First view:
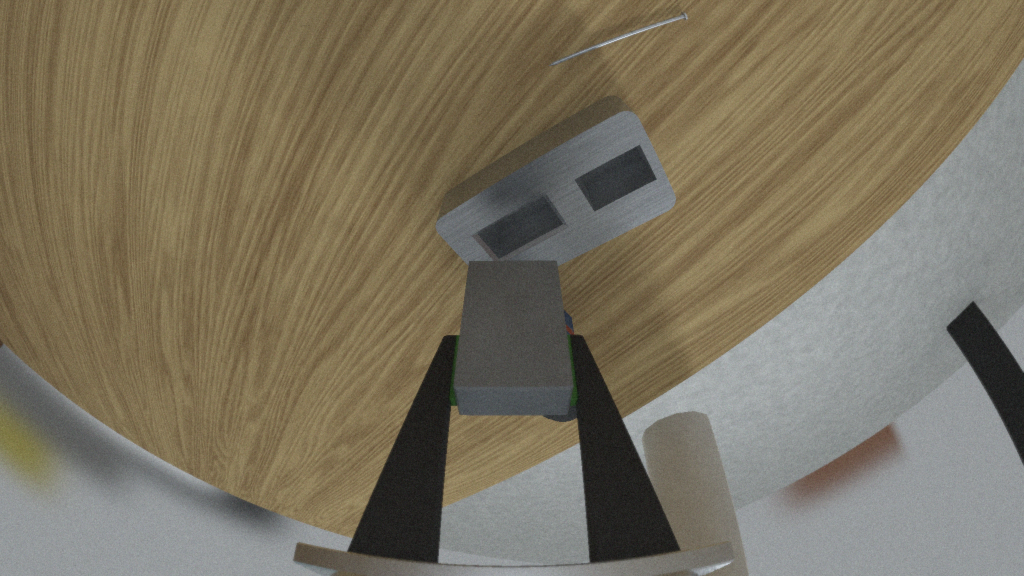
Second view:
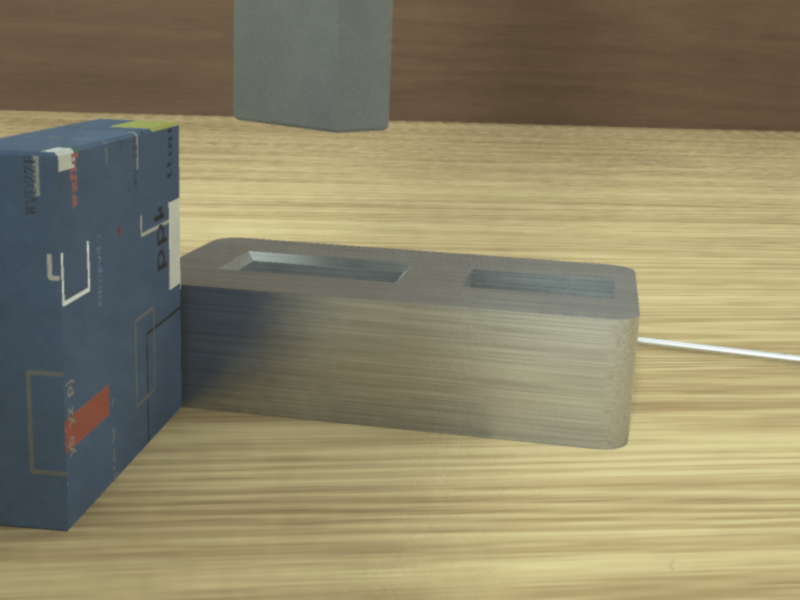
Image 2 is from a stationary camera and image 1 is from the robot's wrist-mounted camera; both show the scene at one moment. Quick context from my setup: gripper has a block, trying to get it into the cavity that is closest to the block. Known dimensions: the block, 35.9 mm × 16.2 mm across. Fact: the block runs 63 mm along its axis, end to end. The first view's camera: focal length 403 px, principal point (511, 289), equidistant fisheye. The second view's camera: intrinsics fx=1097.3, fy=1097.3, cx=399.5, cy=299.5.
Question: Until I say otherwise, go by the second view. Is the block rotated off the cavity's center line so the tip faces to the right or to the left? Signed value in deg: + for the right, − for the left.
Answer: 0
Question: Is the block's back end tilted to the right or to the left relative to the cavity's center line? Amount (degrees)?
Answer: 0°
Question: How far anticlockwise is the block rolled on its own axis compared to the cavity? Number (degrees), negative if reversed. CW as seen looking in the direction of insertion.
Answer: -33
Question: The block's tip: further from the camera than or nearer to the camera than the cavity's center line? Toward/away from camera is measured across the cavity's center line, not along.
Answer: Further
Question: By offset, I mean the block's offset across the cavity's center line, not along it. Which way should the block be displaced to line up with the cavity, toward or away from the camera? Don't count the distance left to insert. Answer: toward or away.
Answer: toward
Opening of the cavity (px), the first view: (520, 231)
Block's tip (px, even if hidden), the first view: (513, 274)
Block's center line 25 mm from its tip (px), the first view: (513, 317)
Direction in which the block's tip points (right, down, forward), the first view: [0.00, -0.66, 0.75]
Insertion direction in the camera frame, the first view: [0.00, -0.66, 0.75]
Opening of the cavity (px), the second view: (318, 266)
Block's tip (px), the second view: (309, 125)
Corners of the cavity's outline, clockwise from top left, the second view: (228, 267), (253, 253), (404, 264), (389, 280)
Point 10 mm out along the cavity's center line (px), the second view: (319, 224)
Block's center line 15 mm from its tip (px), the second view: (310, 59)
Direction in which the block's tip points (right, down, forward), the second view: [-0.04, 0.97, 0.24]
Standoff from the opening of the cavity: 33 mm
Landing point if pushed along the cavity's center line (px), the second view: (306, 263)
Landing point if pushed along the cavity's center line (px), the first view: (512, 232)
